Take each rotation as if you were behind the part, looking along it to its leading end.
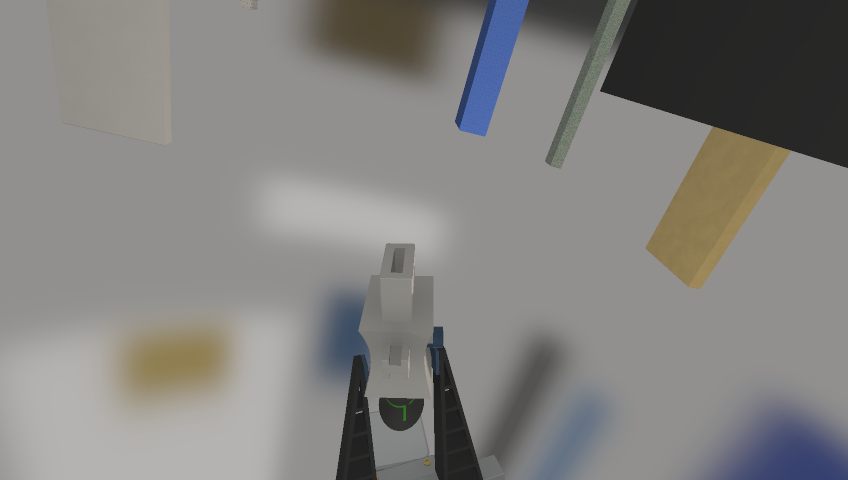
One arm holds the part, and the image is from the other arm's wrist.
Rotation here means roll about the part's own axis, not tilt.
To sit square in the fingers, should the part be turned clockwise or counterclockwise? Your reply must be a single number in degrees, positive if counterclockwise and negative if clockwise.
-19
